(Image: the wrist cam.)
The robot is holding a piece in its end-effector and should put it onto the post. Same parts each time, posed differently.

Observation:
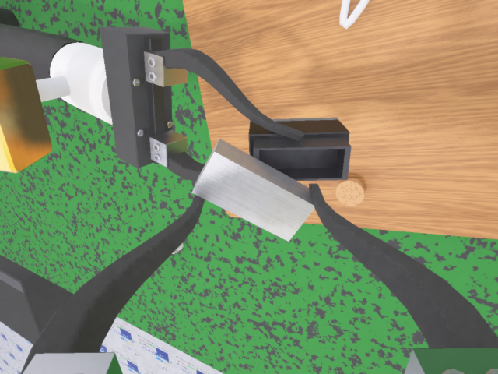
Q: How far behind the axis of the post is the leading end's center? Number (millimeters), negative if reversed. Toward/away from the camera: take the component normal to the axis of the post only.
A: +5.6

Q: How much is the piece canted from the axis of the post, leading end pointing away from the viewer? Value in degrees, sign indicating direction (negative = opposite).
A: -1

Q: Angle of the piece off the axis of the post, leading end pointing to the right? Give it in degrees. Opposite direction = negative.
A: 0

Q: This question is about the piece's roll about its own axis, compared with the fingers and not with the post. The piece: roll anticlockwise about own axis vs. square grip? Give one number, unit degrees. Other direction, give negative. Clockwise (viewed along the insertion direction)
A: -32

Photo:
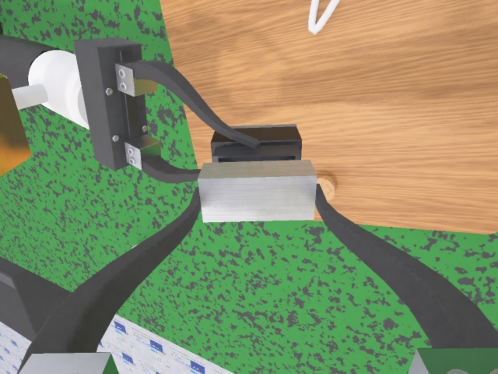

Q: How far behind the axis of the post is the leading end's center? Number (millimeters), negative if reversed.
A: 0.0

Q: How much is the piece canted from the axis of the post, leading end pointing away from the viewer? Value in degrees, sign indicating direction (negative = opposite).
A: 0

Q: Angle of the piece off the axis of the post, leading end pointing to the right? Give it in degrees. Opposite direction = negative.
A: 0

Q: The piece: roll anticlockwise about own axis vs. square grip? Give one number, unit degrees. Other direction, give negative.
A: 0

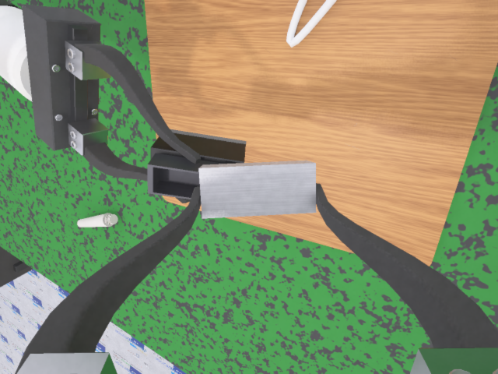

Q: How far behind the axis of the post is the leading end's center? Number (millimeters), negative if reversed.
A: -10.8

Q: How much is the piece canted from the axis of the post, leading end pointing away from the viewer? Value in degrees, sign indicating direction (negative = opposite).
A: +22

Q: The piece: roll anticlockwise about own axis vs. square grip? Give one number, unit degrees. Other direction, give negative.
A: +1

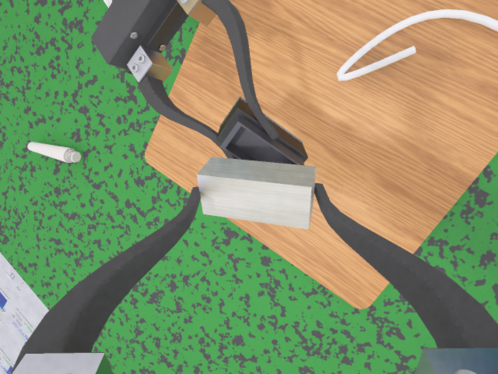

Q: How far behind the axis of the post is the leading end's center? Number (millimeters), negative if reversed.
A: +3.3

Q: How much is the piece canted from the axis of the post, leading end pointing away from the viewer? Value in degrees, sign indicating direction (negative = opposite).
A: -5

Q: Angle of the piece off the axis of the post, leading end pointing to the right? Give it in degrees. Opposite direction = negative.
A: +16

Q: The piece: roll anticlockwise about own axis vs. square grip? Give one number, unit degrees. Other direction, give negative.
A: +1

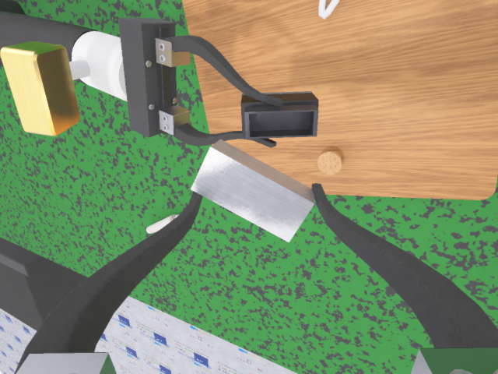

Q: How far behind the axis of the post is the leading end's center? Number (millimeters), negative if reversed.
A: +10.9

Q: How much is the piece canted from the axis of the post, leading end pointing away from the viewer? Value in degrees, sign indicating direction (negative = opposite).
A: +9

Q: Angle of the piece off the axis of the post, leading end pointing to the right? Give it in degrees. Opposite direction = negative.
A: +7

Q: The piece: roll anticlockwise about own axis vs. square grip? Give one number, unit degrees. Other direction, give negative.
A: -29

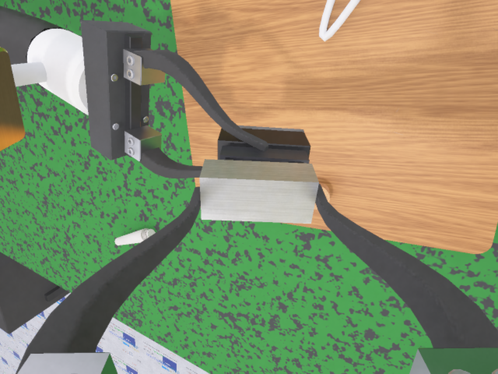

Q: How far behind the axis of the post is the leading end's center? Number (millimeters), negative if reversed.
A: -0.5

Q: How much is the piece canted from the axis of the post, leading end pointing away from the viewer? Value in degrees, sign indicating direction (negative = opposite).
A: -4

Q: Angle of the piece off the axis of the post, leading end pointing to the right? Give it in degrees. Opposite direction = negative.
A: 0

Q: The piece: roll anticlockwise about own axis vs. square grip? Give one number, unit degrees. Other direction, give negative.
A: -5

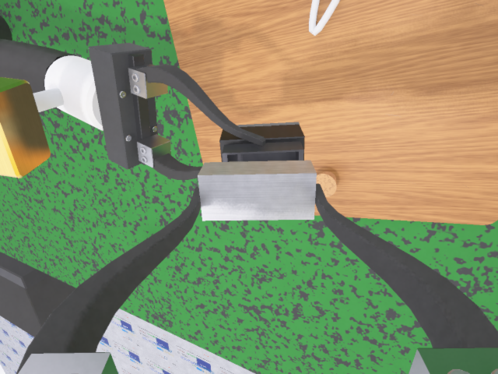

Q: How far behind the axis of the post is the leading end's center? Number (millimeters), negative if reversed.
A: -2.9

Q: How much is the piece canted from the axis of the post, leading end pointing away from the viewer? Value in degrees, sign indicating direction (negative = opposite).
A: +5

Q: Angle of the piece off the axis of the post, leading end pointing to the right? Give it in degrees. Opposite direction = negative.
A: +1

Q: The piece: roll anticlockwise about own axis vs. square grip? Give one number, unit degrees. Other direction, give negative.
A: 0

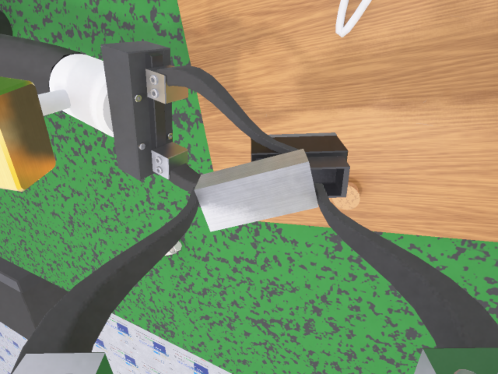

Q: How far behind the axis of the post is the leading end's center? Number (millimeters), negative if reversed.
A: -6.1

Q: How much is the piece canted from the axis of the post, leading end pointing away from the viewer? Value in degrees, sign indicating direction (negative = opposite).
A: +3

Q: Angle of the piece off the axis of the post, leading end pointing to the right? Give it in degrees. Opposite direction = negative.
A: +1

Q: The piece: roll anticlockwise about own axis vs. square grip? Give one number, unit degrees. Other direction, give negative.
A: +14
